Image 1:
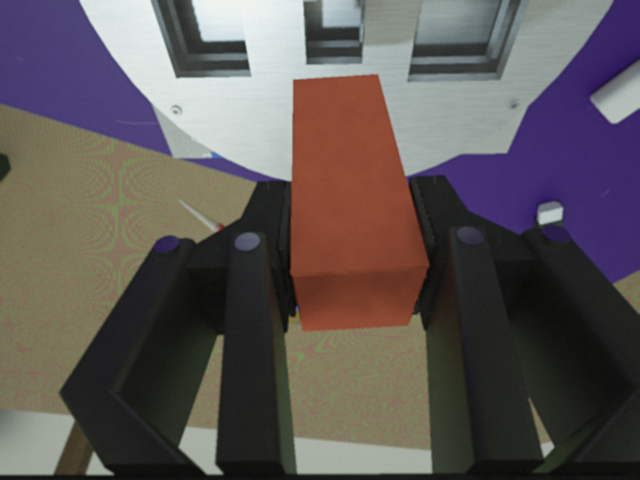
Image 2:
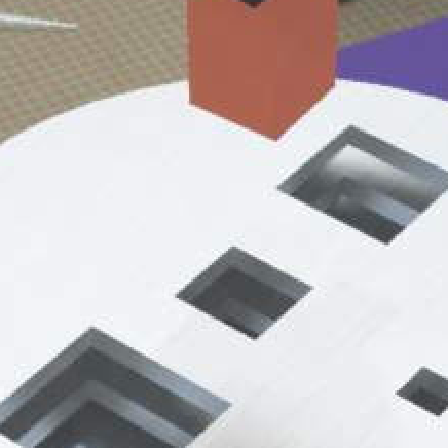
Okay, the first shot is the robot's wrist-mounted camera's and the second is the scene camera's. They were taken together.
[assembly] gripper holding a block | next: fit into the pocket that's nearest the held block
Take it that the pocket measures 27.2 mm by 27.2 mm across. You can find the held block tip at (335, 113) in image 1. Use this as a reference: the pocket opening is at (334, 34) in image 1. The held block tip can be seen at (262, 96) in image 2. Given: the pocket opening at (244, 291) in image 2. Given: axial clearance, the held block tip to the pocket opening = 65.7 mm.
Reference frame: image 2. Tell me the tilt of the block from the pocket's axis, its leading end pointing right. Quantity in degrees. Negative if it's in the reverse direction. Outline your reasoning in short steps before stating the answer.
Leading end at (262, 96)
20 mm back along its center line: (262, 33)
If it were straight, that would be at (267, 32)
The difference has a component of 4.6 px left
At about 4.08 px/mm, that's 4.6 / 4.08 = 1.1 mm
Its rear end leans asin(1.1 / 20) = 3° that way, so its leading end points right
Answer: +3
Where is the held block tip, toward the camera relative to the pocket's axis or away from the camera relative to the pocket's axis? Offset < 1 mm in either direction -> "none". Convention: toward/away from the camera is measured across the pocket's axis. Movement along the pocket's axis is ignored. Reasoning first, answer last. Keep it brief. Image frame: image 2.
Image 2: leading end at (262, 96), pocket at (244, 291)
Image 1: leading end at (335, 113), pocket at (334, 34)
Let g be the gap along the axis, d the offset away from image 2's camera, and s the offset to the right in image 2
s ≈ 0.7 mm
In image 2 it looks 49.2 mm out along the axis: 0.74 g + 0.67 d = 49.2
In image 1 it looks -0.8 mm across the axis (right is positive): -0.87 d - 0.49 s = -0.8
Solving: g = 66.0 mm, d = 0.5 mm
Answer: none
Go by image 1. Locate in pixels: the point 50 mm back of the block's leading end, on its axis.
(348, 228)
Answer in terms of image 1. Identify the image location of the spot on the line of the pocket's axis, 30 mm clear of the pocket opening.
(335, 65)
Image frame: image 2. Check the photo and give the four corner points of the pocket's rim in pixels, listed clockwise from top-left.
(172, 296), (233, 244), (314, 287), (255, 341)
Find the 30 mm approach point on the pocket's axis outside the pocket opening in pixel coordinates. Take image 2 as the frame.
(250, 206)
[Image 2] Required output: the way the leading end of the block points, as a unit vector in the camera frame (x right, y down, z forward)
[0.04, 0.74, 0.67]
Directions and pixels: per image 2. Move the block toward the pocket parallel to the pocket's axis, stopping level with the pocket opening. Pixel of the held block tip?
(246, 290)
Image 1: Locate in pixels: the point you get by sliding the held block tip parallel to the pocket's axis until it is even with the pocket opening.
(332, 33)
